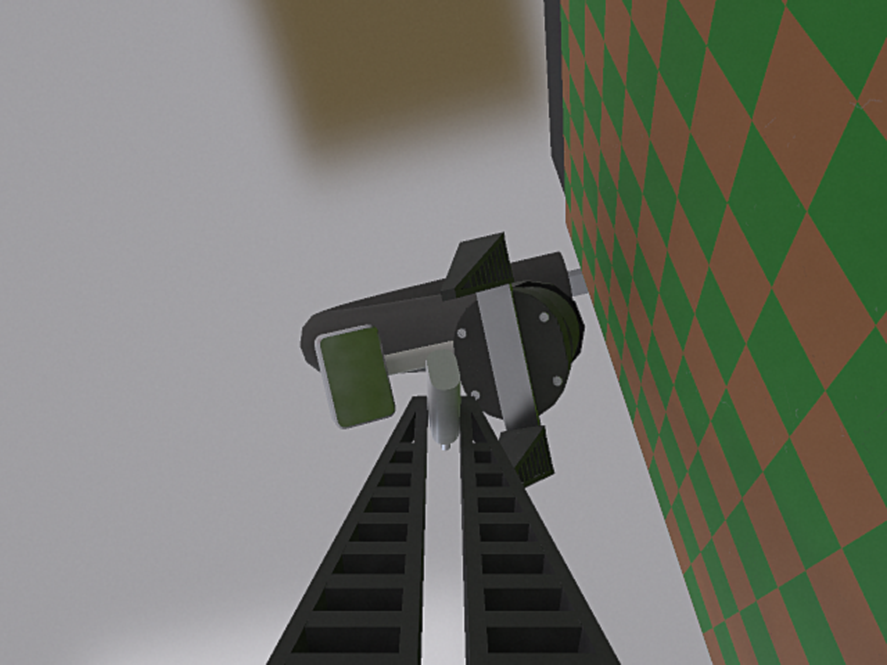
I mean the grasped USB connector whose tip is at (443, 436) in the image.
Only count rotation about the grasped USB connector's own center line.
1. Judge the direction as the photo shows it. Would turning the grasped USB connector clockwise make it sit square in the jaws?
yes
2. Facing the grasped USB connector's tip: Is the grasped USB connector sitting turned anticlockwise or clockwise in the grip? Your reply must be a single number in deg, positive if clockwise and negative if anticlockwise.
11
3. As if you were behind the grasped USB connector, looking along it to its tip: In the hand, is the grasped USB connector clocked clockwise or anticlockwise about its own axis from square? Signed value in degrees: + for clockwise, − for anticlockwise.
-11
